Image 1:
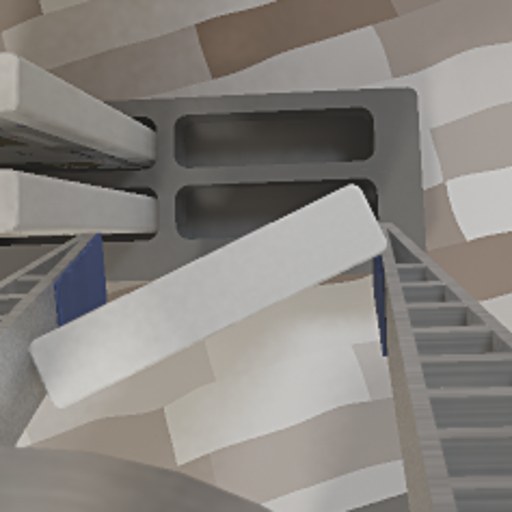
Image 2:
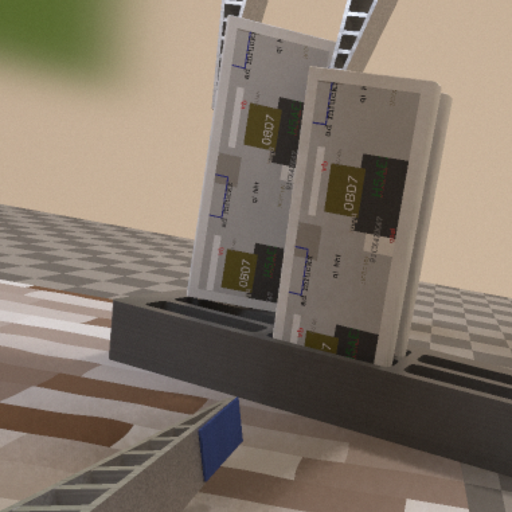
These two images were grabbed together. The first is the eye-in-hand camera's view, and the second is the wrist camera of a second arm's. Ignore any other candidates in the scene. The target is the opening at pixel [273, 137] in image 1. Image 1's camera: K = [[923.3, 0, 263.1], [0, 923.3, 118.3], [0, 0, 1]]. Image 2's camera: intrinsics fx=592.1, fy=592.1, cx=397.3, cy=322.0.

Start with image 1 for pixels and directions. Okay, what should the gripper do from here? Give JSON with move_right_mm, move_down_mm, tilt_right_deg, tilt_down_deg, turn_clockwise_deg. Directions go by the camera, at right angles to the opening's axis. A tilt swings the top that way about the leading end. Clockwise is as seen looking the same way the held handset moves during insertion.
{"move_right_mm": -2.4, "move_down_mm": -31.7, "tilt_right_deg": 1, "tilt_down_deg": -2, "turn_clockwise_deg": 24}

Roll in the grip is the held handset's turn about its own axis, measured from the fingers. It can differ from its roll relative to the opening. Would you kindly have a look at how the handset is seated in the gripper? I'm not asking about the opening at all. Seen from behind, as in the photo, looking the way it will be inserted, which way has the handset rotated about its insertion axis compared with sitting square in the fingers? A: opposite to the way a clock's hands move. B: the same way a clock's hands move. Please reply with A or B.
A

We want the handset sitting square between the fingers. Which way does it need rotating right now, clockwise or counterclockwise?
It needs rotating clockwise, by 24°.

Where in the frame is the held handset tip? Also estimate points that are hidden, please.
[281, 247]

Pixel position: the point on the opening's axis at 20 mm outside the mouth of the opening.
[268, 130]

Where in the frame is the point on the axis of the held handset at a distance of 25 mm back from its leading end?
[273, 252]

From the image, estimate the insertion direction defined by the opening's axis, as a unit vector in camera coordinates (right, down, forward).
[0.08, 0.12, 0.99]

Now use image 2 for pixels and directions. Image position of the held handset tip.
[241, 304]

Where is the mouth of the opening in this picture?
[206, 315]

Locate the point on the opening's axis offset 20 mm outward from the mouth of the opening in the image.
[211, 273]

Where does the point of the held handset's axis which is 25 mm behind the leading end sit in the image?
[249, 256]

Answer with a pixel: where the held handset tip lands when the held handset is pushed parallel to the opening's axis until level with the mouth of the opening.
[241, 306]

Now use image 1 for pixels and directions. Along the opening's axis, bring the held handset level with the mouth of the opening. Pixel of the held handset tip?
[281, 247]

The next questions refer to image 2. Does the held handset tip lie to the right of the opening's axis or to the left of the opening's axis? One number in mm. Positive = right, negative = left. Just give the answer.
16

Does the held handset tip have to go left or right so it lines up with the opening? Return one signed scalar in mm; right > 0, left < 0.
-16

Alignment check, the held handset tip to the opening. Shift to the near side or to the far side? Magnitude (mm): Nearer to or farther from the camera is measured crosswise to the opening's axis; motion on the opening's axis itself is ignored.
28 mm to the near side

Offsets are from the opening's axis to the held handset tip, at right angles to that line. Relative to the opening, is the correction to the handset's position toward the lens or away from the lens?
Toward the lens

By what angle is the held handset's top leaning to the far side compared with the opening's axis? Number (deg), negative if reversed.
1

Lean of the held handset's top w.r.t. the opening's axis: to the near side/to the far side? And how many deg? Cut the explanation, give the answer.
1° to the far side
